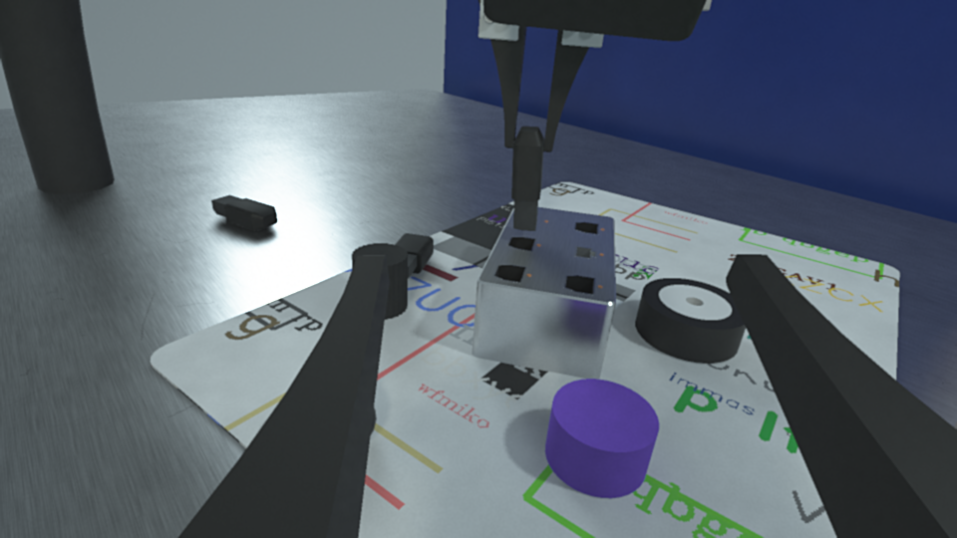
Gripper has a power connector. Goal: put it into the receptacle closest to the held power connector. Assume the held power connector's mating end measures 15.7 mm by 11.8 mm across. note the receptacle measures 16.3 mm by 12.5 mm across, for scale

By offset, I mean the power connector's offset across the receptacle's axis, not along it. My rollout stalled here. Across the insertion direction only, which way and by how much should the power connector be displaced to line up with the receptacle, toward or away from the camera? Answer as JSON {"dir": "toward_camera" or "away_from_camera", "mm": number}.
{"dir": "toward_camera", "mm": 6}

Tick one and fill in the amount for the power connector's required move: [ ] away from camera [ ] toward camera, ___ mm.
Toward camera, 6 mm

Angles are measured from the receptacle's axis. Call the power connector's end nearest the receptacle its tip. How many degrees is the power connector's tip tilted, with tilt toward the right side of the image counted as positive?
4°

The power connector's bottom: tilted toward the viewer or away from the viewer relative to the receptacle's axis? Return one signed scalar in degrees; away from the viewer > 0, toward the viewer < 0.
0

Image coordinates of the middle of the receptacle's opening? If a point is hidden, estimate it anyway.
(521, 243)

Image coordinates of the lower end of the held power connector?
(525, 225)

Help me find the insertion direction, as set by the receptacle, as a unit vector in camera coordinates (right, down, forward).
[-0.07, 0.89, 0.45]

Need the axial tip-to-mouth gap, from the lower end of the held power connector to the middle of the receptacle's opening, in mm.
8 mm

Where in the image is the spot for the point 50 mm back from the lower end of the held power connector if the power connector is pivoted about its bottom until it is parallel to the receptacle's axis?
(536, 129)

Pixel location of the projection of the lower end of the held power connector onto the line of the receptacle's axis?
(523, 229)

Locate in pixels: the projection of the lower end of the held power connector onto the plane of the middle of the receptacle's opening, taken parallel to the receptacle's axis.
(523, 238)
